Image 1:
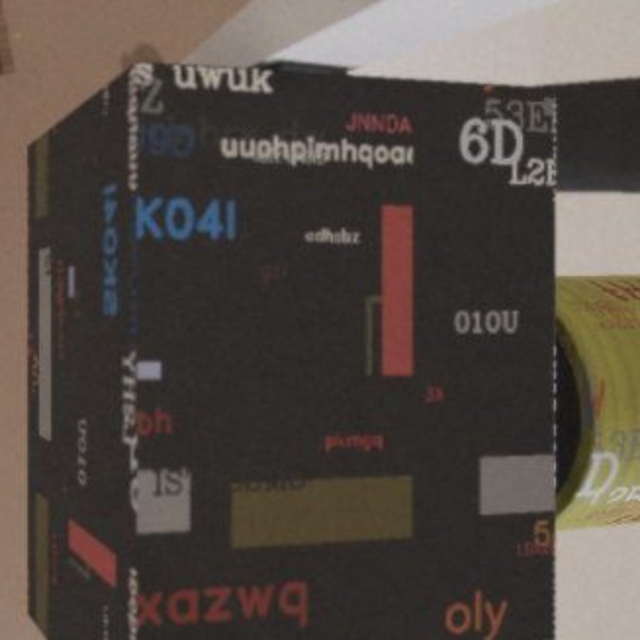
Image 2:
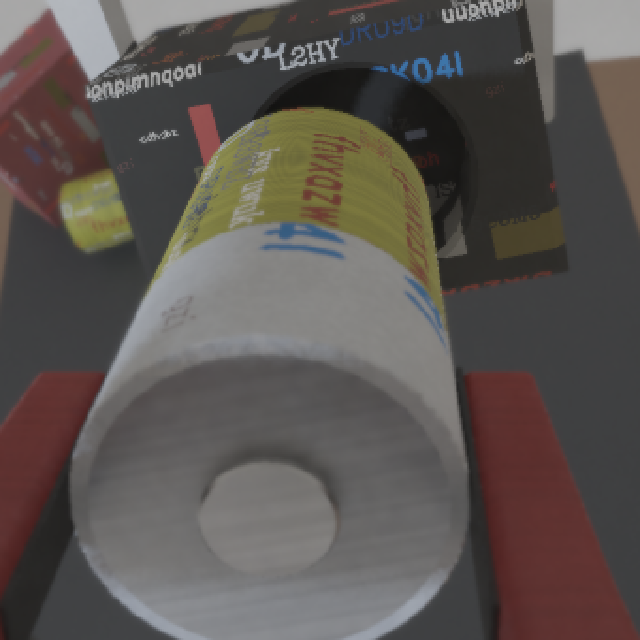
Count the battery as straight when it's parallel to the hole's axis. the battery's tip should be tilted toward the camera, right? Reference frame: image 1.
no

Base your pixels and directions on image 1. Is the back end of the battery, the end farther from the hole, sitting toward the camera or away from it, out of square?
Away from it

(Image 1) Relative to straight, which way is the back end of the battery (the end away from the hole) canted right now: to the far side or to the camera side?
Far side

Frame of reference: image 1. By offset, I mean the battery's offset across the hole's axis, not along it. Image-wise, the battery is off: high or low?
Low

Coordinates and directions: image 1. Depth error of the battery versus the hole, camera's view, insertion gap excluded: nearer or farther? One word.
farther
